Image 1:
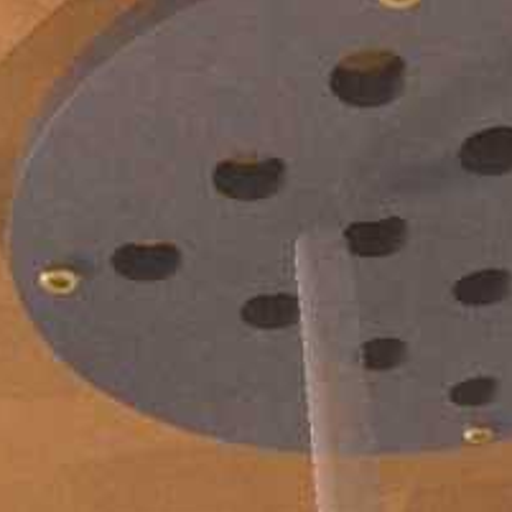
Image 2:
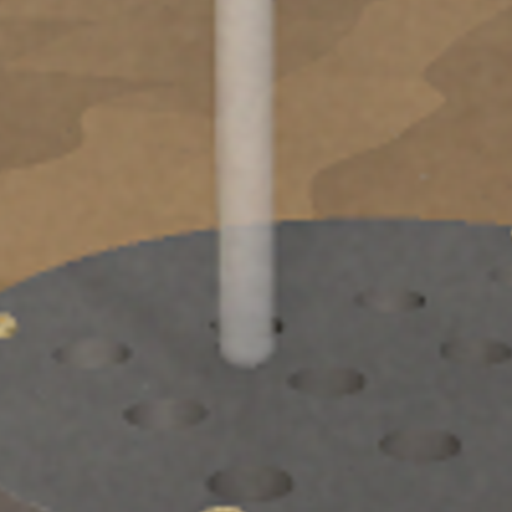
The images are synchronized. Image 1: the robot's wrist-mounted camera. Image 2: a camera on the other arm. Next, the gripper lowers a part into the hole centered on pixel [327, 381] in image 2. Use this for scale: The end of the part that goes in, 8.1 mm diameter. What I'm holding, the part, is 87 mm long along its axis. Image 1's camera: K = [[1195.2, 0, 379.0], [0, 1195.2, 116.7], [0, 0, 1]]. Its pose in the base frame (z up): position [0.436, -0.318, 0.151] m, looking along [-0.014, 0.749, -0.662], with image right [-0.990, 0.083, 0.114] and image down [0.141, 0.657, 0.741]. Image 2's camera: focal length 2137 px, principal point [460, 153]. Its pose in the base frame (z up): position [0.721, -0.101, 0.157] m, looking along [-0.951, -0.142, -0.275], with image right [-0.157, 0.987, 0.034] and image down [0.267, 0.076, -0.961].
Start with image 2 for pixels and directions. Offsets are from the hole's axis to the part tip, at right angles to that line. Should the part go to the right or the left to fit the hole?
It should go to the right.
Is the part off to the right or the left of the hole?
It's off to the left.
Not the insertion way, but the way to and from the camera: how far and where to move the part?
6 mm farther from the camera
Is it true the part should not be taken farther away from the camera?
No
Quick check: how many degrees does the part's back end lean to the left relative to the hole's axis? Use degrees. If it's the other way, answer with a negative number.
1
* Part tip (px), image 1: [319, 229]
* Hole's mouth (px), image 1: [377, 236]
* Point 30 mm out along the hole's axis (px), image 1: [400, 405]
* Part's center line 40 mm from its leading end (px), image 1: [347, 477]
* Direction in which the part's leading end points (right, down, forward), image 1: [-0.12, -0.73, 0.67]
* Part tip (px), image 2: [246, 367]
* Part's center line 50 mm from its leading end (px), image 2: [244, 22]
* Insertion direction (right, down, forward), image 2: [-0.03, 0.96, 0.28]
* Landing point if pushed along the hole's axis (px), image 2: [246, 396]
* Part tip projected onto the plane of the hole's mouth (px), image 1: [317, 206]
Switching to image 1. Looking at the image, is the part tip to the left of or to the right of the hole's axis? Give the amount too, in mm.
Left, 9 mm
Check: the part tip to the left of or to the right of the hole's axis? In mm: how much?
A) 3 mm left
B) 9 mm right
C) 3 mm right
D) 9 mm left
D
